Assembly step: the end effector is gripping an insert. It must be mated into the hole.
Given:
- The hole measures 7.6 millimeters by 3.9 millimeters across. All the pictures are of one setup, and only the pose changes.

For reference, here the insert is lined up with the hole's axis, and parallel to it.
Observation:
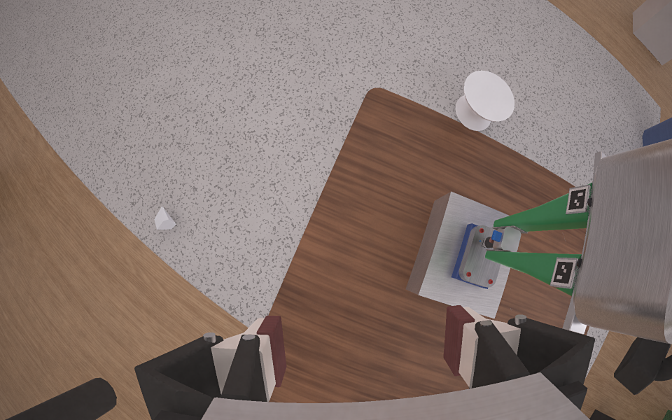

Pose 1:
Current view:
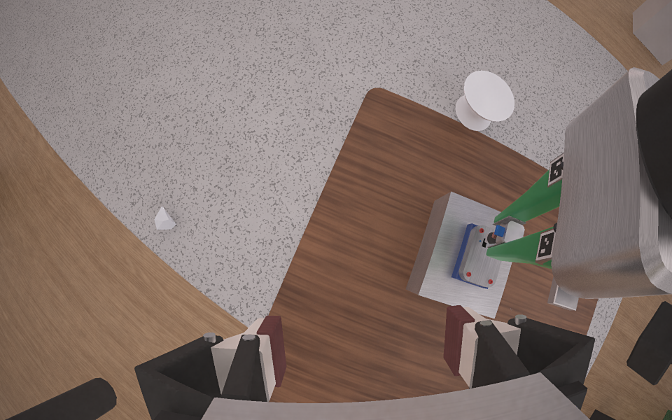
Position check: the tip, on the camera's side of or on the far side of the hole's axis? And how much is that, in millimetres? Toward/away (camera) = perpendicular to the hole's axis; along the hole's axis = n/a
0.9 mm to the camera's side
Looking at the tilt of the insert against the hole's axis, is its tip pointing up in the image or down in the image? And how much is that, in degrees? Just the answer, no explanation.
0°
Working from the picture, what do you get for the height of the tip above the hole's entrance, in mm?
7.0

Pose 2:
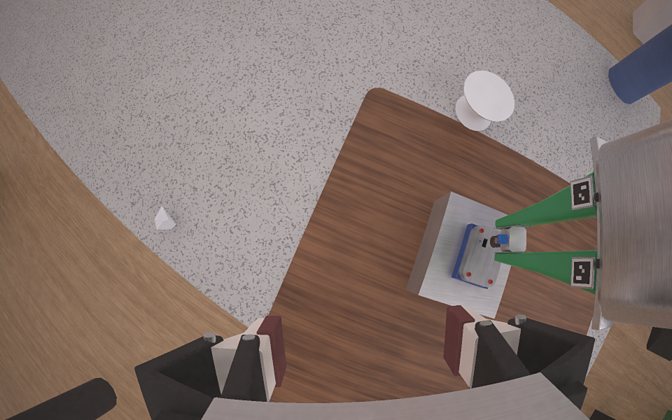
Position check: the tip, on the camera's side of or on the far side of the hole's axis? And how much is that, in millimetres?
0.1 mm to the far side
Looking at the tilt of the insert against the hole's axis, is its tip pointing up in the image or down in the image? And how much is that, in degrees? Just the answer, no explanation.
0°
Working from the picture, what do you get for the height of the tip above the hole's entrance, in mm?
9.0

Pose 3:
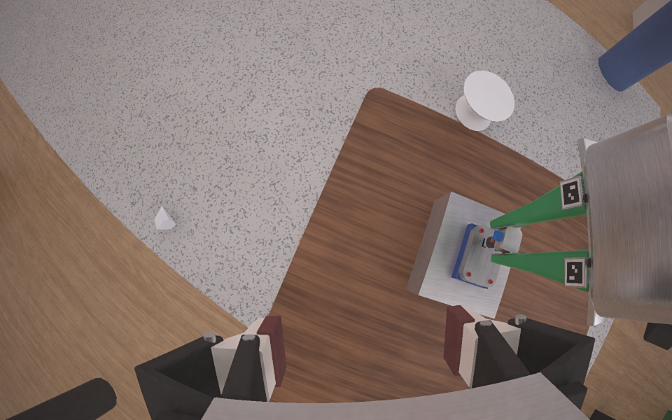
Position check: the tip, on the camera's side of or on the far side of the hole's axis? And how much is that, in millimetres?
0.0 mm
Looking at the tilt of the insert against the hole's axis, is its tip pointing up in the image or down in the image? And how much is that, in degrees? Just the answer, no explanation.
0°
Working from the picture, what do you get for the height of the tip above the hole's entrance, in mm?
2.2

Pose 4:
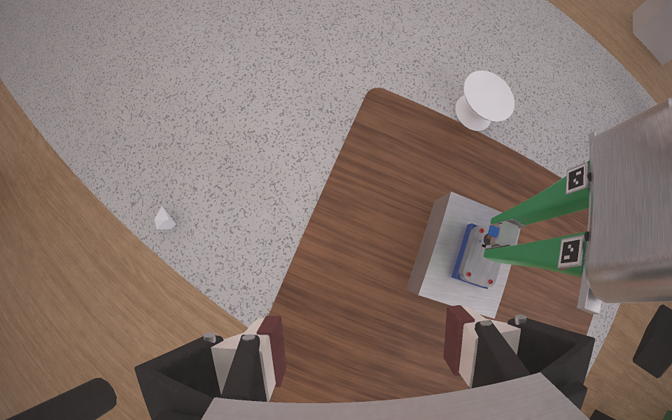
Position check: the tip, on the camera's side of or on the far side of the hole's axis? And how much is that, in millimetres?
3.8 mm to the camera's side
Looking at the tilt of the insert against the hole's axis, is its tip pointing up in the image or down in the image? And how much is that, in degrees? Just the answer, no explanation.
2° down
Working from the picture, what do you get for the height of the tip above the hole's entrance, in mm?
6.6

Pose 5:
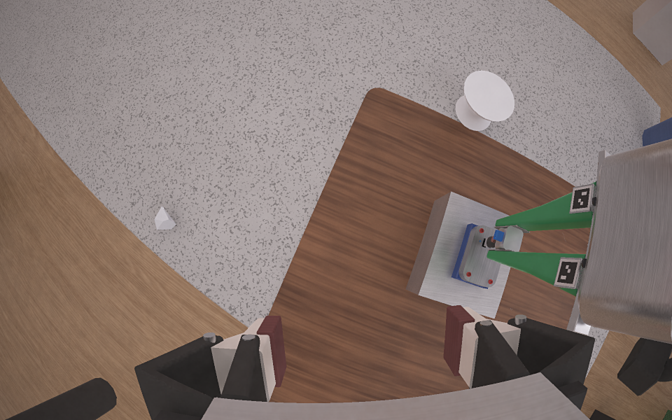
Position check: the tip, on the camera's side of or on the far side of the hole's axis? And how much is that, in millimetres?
0.0 mm
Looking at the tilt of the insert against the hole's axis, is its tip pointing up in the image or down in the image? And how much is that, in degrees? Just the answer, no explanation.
0°
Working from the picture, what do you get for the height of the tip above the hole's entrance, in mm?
3.3

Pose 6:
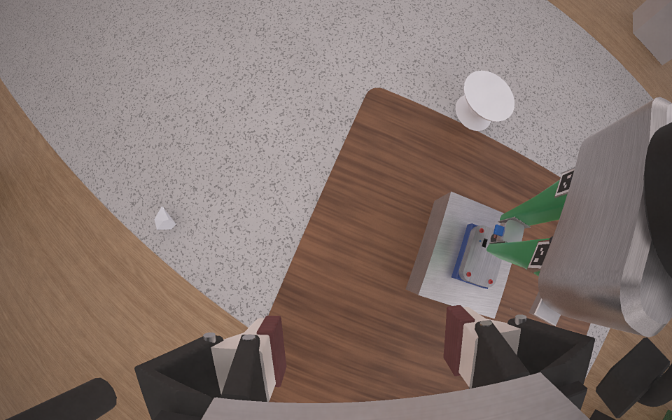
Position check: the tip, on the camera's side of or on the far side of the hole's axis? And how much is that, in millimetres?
2.8 mm to the far side
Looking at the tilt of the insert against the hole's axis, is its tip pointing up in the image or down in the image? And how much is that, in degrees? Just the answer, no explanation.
4° down
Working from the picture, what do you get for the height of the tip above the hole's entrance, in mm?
7.8

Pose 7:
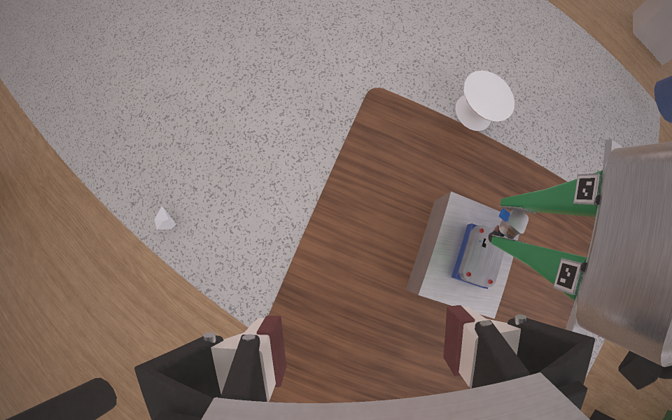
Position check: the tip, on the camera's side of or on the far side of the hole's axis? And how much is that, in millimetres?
3.5 mm to the camera's side
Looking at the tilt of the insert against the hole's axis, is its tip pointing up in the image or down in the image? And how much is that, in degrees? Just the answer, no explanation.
16° down
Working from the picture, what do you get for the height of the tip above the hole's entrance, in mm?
12.0
